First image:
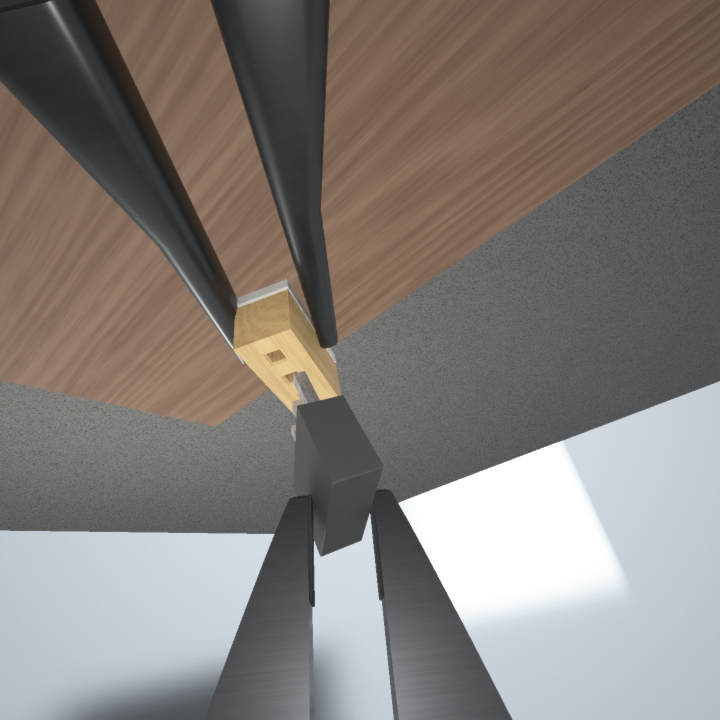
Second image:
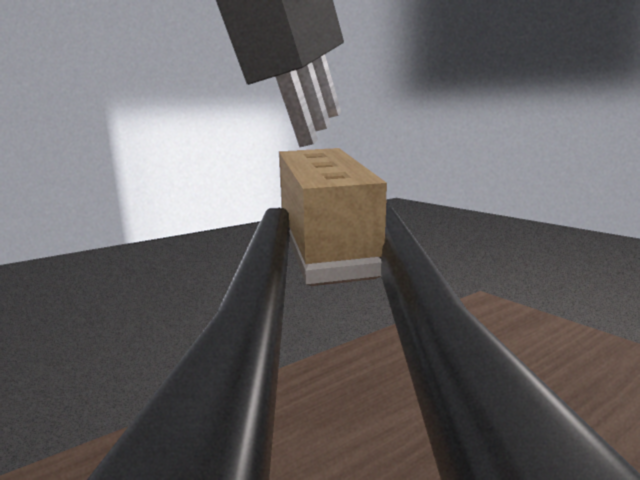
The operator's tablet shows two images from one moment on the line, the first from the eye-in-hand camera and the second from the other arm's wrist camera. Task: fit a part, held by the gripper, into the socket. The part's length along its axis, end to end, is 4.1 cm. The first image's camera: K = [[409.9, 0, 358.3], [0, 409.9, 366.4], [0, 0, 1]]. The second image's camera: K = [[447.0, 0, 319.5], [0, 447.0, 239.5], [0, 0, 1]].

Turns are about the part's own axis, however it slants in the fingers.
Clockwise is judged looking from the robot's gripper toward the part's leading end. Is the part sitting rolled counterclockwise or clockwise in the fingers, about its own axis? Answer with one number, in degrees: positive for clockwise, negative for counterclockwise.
8.3
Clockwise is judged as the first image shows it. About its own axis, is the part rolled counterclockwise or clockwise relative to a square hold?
Clockwise
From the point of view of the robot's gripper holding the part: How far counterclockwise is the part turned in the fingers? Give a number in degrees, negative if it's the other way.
-8.3
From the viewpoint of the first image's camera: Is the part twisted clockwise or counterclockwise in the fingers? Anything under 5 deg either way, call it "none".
Clockwise
